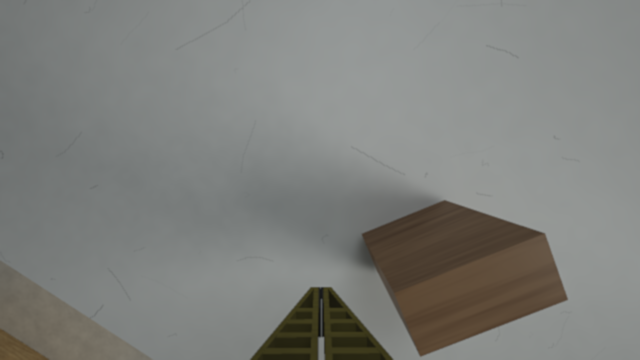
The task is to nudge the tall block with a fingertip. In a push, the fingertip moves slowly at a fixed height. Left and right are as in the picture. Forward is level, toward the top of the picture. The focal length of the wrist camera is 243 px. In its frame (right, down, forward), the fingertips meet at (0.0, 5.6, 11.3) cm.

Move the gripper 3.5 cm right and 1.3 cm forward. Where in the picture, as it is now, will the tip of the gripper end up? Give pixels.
(395, 273)

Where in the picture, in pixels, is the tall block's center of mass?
(435, 257)

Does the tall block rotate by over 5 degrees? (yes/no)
no
